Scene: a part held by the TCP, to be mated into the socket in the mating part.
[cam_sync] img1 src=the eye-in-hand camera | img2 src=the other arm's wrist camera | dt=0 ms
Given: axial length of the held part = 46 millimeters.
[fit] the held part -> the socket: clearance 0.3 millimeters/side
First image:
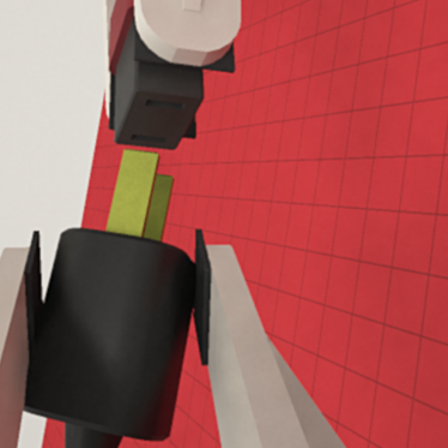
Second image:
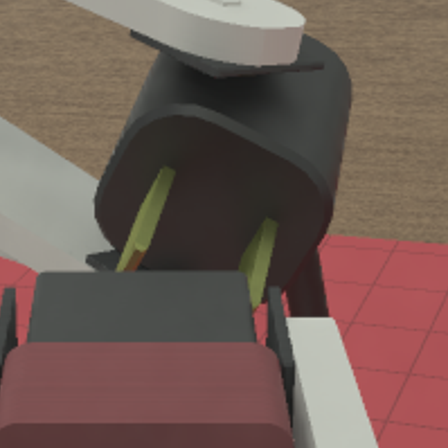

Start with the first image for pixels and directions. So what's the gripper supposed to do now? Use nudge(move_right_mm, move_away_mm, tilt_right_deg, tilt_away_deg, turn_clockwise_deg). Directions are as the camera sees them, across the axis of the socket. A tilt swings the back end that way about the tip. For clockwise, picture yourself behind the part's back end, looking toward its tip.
nudge(1.1, -4.1, 12, -10, 25)

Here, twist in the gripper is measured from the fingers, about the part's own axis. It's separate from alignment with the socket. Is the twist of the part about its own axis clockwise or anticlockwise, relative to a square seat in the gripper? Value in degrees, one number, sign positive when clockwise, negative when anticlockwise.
-16

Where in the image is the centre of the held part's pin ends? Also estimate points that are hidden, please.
(150, 163)

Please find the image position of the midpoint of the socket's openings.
(156, 122)

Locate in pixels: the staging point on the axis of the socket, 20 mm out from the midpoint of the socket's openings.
(157, 225)

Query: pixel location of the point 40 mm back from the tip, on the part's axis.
(102, 389)

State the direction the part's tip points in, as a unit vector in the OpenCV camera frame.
[0.21, -0.92, 0.33]

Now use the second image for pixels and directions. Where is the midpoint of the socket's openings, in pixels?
(141, 327)

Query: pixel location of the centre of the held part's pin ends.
(183, 297)

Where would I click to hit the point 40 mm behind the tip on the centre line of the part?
(240, 111)

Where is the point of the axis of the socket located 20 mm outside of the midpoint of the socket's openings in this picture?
(141, 241)

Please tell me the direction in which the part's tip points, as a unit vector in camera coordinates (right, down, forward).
[-0.21, 0.46, -0.86]

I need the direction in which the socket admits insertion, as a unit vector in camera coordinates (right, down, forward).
[0.00, 0.32, -0.95]

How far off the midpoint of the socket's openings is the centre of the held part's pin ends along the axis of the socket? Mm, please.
6 mm

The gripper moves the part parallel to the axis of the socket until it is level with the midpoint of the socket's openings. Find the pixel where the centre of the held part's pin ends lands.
(185, 326)

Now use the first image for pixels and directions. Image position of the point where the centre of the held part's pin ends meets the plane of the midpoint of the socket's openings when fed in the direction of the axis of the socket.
(150, 133)
